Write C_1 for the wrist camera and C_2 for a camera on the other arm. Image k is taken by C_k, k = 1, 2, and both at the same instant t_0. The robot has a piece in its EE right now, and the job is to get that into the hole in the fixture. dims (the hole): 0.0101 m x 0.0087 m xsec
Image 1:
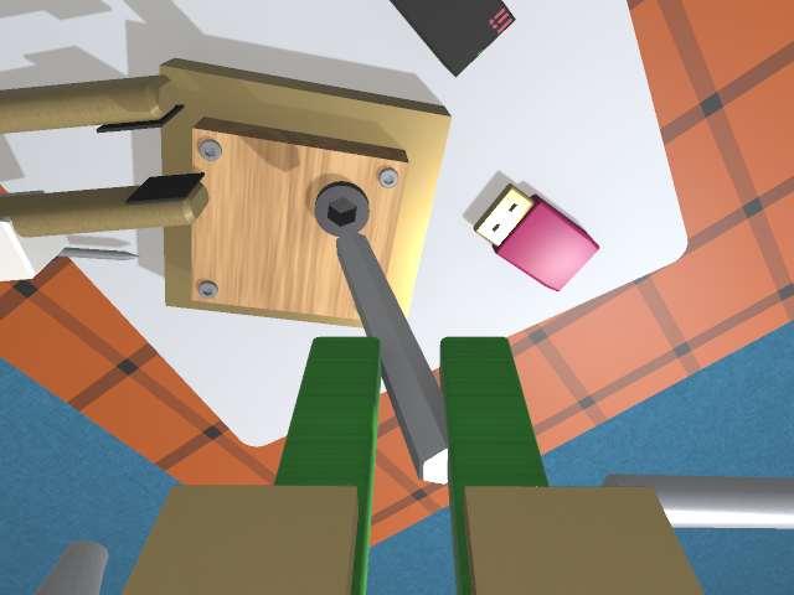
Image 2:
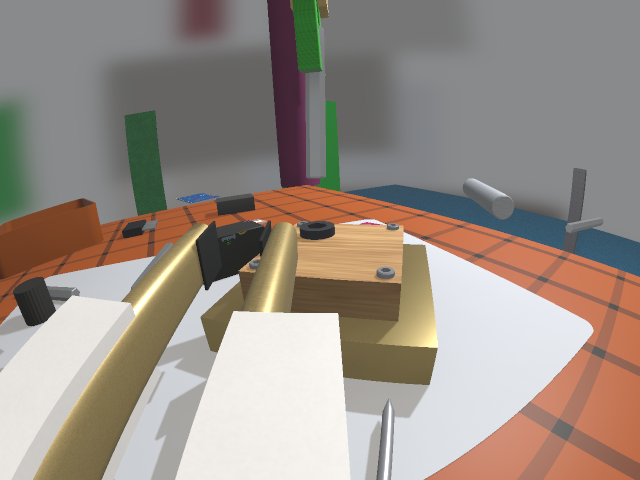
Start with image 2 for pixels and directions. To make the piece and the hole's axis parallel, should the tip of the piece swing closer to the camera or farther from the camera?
farther

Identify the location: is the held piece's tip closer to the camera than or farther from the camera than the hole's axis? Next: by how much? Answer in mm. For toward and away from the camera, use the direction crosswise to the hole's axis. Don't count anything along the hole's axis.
farther, 3 mm

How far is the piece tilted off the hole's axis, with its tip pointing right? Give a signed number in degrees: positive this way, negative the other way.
-2.9

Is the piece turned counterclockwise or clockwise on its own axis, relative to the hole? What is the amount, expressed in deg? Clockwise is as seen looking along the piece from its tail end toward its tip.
counterclockwise, 11.1 deg
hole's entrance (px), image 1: x=342, y=212
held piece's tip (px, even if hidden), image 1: x=350, y=244
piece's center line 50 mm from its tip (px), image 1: x=395, y=350
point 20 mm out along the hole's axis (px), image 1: x=341, y=238
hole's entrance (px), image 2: x=317, y=225
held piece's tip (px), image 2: x=316, y=178
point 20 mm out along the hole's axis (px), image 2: x=314, y=184
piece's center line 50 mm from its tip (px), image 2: x=315, y=79
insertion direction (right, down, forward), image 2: [0.06, 0.94, 0.33]
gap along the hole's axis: 23 mm
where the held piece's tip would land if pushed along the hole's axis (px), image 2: x=318, y=224
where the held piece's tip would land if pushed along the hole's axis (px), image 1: x=351, y=213
